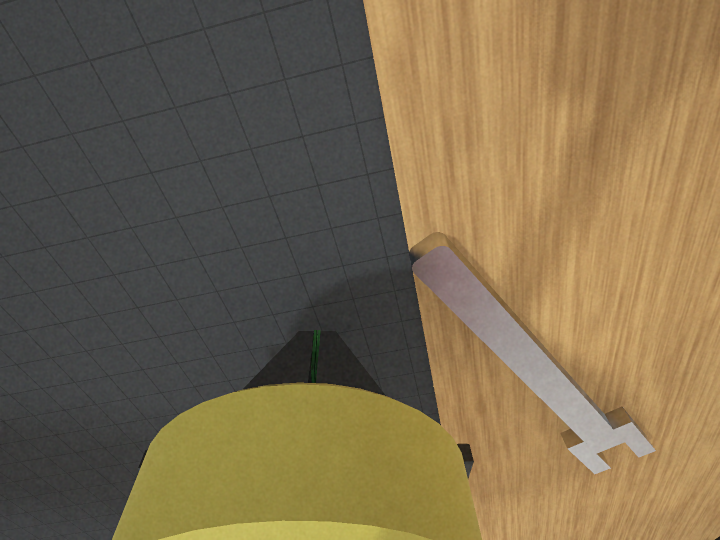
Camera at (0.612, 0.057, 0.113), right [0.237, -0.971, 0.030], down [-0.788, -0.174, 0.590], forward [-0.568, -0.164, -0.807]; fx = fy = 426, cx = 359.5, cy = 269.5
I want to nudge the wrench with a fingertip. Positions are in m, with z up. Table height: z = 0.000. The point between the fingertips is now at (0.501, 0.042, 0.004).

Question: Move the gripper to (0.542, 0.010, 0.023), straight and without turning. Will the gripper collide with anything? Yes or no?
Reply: No

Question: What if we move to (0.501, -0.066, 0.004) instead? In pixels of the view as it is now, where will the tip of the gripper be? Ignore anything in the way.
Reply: (585, 381)
